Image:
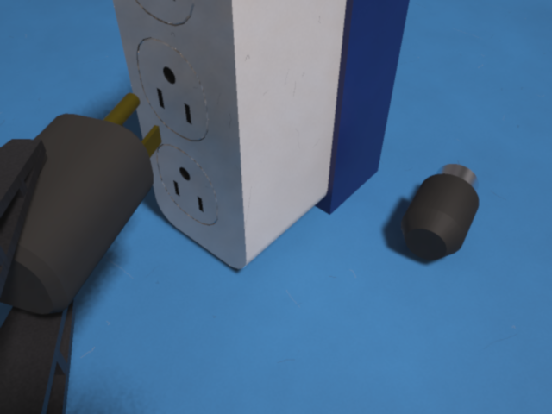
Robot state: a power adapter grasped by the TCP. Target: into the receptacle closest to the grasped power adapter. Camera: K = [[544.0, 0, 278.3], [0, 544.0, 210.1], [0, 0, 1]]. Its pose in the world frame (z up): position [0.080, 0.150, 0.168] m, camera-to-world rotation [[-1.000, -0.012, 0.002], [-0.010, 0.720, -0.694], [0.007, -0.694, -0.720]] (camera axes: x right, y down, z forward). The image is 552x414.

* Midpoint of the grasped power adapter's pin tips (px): [137, 115]
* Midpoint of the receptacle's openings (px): [171, 92]
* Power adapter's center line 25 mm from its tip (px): [93, 167]
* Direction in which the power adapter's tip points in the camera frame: [0.30, -0.68, 0.67]
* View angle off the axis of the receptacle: 60°
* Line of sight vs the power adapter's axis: 48°
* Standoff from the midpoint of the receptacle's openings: 11.9 mm
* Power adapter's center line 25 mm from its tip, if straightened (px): [66, 156]
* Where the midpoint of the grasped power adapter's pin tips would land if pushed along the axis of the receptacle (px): [167, 98]
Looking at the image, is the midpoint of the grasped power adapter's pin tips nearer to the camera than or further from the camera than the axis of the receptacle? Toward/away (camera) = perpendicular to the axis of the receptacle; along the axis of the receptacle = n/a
Further
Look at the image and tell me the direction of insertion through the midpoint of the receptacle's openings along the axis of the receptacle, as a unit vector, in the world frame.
[-0.64, -0.77, 0.00]
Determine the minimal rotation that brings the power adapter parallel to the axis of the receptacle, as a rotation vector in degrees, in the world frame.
[0, 0, -23]
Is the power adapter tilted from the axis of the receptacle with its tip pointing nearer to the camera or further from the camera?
Further
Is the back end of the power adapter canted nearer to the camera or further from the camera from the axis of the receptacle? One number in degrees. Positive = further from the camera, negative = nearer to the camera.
-18
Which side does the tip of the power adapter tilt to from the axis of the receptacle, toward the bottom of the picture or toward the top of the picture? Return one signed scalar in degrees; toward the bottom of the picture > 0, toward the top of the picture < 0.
-14
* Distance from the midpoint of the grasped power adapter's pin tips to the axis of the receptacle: 4.6 mm
